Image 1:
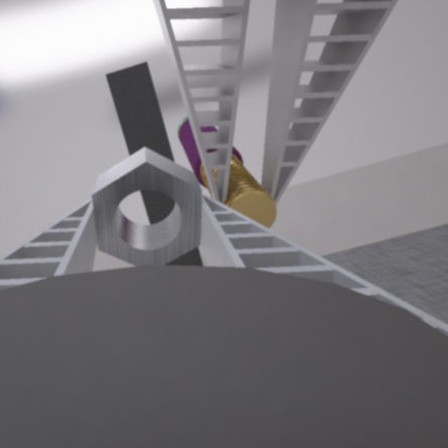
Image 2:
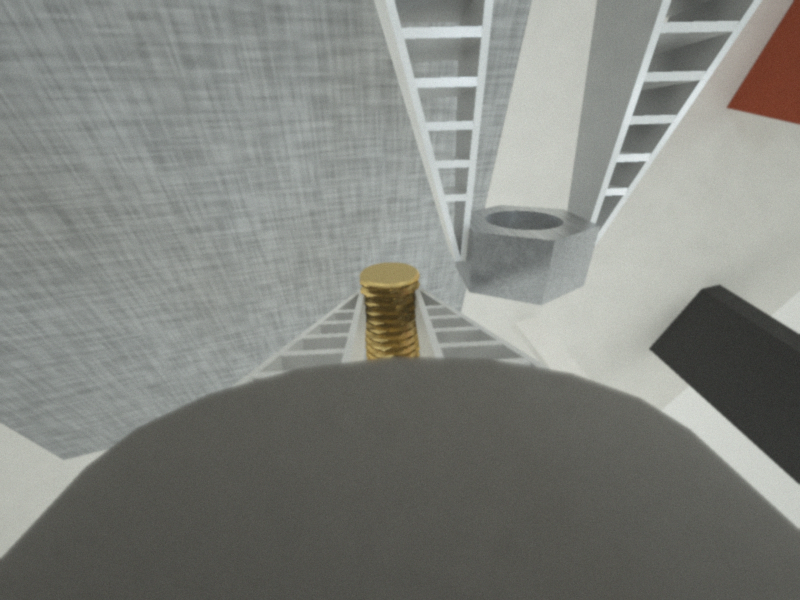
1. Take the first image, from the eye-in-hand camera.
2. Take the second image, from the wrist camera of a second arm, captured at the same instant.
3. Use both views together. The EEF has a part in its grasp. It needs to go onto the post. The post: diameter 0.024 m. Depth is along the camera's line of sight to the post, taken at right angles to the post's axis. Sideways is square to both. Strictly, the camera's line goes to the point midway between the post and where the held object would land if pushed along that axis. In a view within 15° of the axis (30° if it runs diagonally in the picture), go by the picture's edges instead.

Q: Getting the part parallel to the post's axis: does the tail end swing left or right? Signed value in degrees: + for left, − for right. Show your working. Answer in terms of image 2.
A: Leading end at [514, 275]
20 mm back along its center line: [522, 220]
If it were straight, that would be at [522, 220]
The difference has a component of 0.1 px left
At about 3.15 px/mm, that's 0.1 / 3.15 = 0.0 mm
Its tail end leans asin(0.0 / 20) = 0° that way
Final answer: 0
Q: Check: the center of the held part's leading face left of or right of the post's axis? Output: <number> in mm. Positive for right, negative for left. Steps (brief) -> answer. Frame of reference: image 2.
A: Leading end at [514, 275], post at [389, 272]
Gap along the axis ≈ 0.7 mm
Pushed straight on, it lands at [514, 277]
Its miss has a component of 124.9 px right
Scale that way ≈ 2.7 px/mm
Offset = 124.9 / 2.7 = 46.3 mm
Final answer: 46.3
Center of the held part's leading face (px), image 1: [147, 199]
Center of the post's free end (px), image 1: [251, 216]
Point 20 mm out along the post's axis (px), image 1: [267, 240]
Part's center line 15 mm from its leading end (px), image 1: [147, 214]
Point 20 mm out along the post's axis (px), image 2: [386, 220]
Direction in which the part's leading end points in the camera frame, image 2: [0.03, 0.88, 0.48]
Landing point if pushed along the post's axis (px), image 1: [146, 198]
